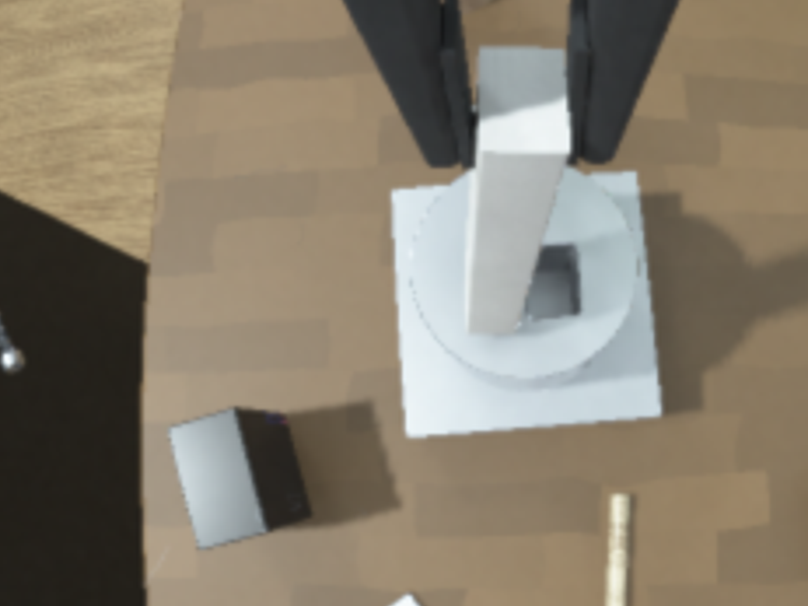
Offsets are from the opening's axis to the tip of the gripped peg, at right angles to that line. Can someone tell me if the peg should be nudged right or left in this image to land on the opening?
It should be nudged right.

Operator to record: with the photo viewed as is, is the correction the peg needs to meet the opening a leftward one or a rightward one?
Rightward

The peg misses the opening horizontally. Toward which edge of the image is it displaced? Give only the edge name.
left

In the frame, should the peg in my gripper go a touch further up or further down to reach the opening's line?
up

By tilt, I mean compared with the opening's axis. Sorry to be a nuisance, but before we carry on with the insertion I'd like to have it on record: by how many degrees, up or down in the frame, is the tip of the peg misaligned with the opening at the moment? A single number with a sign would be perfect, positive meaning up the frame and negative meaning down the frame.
-7.8°

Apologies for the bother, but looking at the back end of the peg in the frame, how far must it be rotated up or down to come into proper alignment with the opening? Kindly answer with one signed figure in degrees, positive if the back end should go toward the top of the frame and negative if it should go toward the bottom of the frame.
-7.8°

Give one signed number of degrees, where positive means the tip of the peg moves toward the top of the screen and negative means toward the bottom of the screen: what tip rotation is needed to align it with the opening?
7.8

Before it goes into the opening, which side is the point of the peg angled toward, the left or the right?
It's angled toward the left.

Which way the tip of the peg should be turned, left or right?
It should be turned to the right.
